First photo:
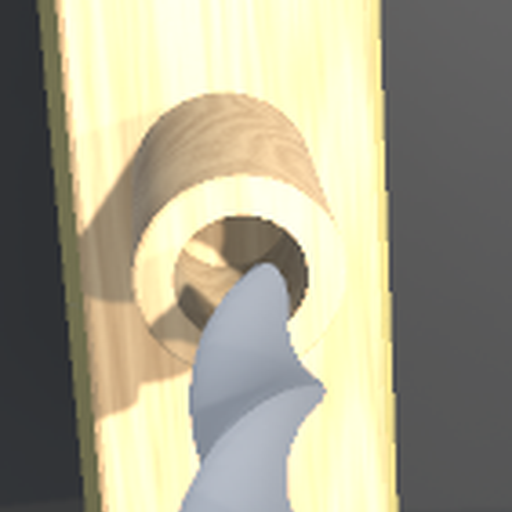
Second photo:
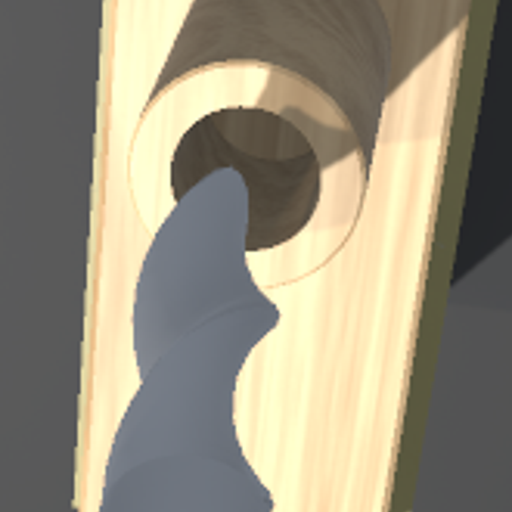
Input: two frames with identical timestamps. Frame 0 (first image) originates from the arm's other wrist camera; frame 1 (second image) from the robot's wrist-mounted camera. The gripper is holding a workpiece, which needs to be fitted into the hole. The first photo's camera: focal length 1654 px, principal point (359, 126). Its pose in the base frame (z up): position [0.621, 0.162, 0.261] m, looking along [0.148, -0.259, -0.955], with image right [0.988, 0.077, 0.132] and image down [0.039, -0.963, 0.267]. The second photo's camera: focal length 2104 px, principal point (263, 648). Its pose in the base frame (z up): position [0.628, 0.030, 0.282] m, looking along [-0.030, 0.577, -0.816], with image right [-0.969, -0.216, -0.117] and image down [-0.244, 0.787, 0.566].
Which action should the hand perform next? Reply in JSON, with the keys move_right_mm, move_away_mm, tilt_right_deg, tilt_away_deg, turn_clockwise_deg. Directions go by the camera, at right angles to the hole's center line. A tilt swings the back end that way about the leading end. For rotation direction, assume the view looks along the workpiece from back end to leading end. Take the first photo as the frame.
{"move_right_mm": -1.1, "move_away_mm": -0.1, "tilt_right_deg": 6, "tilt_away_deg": 0, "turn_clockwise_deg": 0}
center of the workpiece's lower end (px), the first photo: (261, 319)
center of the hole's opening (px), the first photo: (241, 278)
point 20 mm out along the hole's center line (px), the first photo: (255, 360)
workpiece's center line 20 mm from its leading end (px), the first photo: (256, 419)
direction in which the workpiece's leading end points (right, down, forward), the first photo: [-0.04, -0.29, 0.96]
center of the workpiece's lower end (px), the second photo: (215, 230)
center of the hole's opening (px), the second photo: (245, 180)
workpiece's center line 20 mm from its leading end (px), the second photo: (204, 336)
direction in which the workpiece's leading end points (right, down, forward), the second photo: [0.02, -0.56, 0.83]
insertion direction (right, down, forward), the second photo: [0.12, -0.57, 0.82]
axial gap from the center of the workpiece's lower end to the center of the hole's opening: 11.1 mm
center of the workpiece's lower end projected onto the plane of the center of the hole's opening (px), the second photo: (232, 179)
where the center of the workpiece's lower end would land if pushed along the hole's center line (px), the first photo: (252, 277)
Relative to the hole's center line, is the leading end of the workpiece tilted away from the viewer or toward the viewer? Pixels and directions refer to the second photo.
away
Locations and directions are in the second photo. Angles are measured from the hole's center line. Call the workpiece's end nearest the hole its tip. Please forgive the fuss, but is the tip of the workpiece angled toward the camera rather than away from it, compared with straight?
No
